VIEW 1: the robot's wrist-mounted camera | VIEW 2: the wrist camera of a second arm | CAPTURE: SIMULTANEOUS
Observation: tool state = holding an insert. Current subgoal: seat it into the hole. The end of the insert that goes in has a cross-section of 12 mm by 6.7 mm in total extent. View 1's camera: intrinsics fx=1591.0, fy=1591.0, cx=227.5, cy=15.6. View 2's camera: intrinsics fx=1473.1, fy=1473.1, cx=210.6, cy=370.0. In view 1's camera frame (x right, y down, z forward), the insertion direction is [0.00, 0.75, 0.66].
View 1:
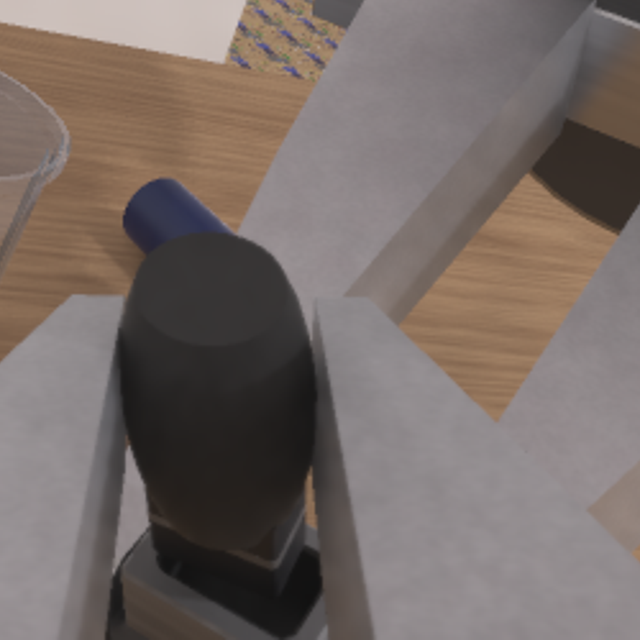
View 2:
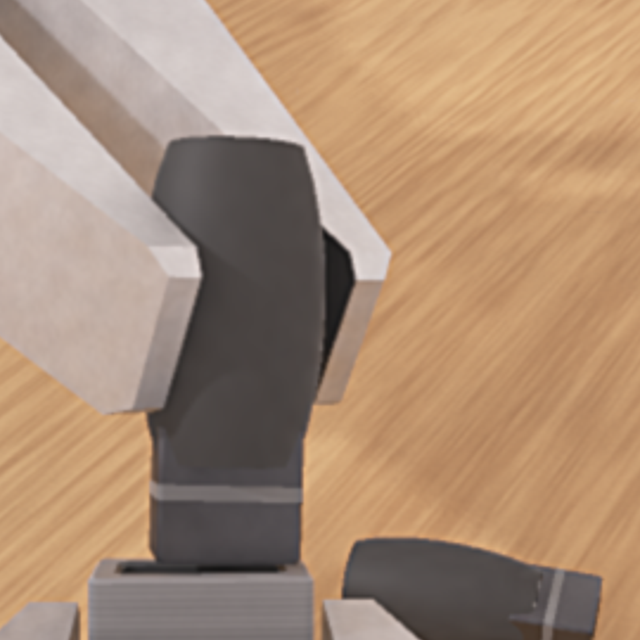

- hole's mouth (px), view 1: (244, 563)
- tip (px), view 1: (229, 544)
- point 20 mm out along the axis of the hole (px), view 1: (245, 429)
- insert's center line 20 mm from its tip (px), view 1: (219, 404)
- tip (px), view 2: (223, 559)
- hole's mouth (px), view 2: (200, 566)
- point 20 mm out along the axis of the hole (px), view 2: (198, 324)
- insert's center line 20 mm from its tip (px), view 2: (230, 316)
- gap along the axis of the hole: 0.6 mm
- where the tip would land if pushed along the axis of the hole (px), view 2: (223, 567)
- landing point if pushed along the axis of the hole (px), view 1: (229, 548)
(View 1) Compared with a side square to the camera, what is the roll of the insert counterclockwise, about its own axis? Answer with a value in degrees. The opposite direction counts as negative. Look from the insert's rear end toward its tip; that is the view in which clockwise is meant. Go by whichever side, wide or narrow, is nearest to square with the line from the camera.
-29
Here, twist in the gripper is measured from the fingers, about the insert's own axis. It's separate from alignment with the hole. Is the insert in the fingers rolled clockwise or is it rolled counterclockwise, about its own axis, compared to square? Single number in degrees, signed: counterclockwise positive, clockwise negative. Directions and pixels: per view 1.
-25
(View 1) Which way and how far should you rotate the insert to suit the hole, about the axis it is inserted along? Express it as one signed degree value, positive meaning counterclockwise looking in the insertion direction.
-7°
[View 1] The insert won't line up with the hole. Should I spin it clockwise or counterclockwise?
Spin it 7° clockwise.
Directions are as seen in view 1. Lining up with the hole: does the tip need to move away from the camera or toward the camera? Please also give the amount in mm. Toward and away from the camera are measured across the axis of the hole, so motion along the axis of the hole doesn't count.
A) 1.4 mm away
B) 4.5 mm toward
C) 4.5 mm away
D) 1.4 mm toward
D
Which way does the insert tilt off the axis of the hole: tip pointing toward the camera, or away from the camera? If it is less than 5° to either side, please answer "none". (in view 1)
none
